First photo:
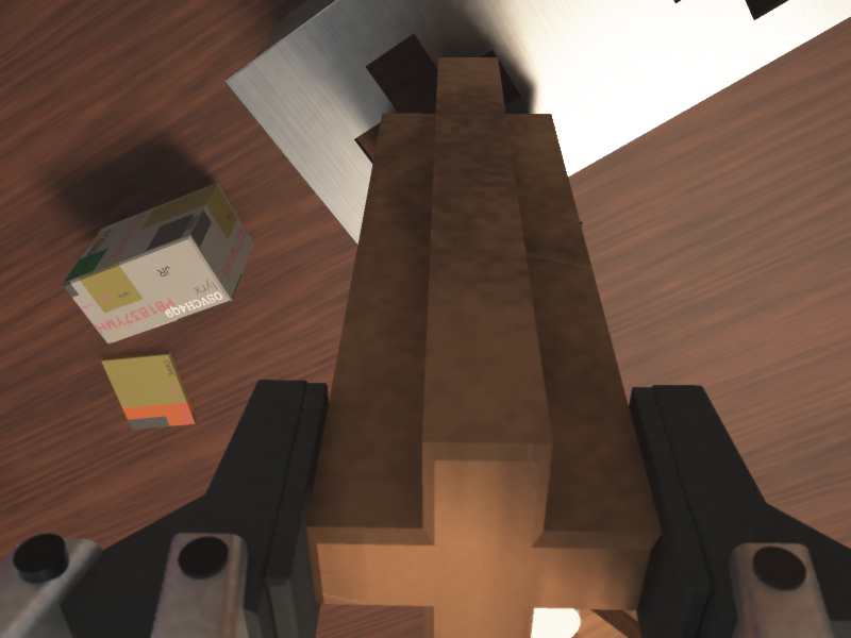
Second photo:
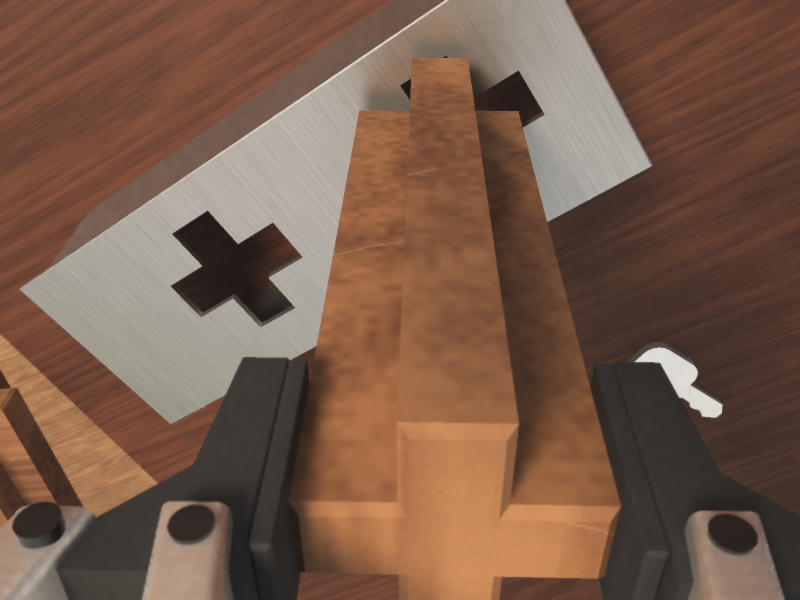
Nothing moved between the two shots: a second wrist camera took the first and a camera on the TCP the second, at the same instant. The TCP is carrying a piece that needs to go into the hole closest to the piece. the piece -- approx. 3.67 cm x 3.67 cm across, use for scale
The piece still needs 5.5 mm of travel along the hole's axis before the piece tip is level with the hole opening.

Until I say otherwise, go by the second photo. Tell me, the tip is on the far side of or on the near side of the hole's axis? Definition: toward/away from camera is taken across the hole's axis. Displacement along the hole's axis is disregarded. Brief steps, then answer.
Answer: The second photo: tip at [437, 133], hole at [464, 133]
The first photo: tip at [465, 138], hole at [436, 119]
Let g be the gap along the axis, d the offset away from the second photo's camera, and s the offset to the right in the second photo
s ≈ -6.3 mm
In the second photo it looks -0.7 mm out along the axis: 0.39 g + 0.92 d + 0.04 s = -0.7
In the first photo it looks 3.9 mm out along the axis: 0.36 g - 0.92 d + 0.12 s = 3.9
Solving: g = 5.6 mm, d = -2.9 mm
=> Near side
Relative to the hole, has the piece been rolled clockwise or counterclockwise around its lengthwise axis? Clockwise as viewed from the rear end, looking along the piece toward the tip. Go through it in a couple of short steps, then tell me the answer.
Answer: Across its tip, its midline runs from [365, 133] to [510, 134]
Matched to the hole, that would run from [378, 170] to [501, 95]
So it's rolled about 34° clockwise
=> Clockwise
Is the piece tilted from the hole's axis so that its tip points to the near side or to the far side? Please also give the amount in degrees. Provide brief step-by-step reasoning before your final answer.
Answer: Tip at [437, 133]
50 mm back along its center line: [441, 241]
If it were straight, that would be at [441, 241]
The difference has a component of 0.0 px to the far side
At about 4.68 px/mm, that's 0.0 / 4.68 = 0.0 mm
Its rear end leans asin(0.0 / 50) = 0° that way
=> 0°
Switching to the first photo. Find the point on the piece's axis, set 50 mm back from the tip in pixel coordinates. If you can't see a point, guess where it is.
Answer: [469, 252]
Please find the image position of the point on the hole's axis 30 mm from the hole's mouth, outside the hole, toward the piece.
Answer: [434, 176]
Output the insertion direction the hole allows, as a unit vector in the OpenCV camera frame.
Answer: [0.03, -0.58, 0.82]
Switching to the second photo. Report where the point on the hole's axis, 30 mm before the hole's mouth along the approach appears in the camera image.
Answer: [470, 189]
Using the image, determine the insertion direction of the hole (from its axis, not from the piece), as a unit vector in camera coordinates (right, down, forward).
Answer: [0.03, -0.58, 0.82]
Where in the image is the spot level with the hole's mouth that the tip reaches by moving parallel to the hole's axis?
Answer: [437, 124]
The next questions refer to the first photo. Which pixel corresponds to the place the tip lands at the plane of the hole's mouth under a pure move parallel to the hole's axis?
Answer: [465, 128]
